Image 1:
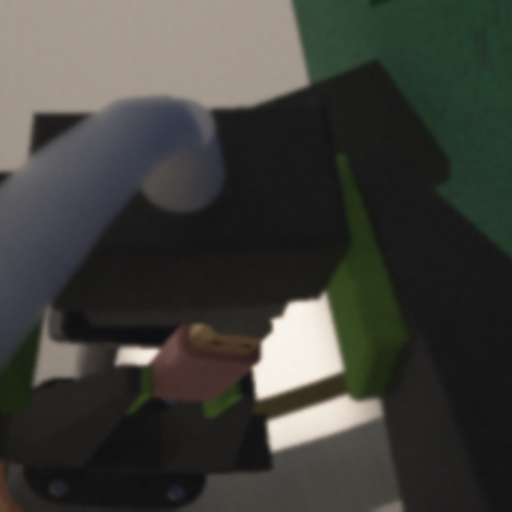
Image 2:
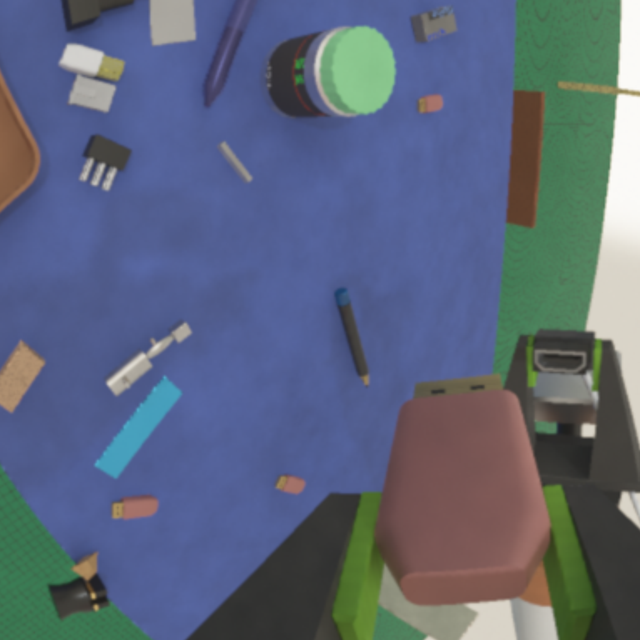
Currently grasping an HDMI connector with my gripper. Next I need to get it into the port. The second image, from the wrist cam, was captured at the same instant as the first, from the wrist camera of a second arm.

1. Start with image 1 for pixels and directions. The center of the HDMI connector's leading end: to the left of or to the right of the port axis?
right
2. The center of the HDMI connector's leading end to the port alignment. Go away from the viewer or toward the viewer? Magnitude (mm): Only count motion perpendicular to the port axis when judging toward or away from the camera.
toward, 13.7 mm
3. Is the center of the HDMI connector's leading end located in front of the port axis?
no
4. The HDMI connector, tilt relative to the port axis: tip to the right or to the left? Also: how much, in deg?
right, 18°
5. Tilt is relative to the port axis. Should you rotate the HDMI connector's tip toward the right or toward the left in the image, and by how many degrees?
Toward the left, 18°
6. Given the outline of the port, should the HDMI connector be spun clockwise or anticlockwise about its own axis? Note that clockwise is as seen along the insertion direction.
clockwise
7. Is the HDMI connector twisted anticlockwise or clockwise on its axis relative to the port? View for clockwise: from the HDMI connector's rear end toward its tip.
anticlockwise
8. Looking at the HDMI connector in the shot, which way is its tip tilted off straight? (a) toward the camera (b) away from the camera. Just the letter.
b
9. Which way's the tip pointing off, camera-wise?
Away from the camera.
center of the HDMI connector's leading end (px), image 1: [240, 326]
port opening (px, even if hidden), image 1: [186, 286]
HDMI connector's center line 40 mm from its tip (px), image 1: [173, 388]
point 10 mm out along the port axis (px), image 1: [186, 312]
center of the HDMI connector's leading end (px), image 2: [458, 389]
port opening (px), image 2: [559, 361]
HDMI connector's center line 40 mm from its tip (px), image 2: [463, 586]
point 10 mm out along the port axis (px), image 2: [555, 370]
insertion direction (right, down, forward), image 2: [0.38, -0.16, 0.91]
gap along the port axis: 66.8 mm
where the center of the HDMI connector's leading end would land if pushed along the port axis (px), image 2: [529, 321]
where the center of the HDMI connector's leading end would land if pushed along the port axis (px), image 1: [277, 170]
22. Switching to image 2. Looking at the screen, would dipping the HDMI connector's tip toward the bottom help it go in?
Yes
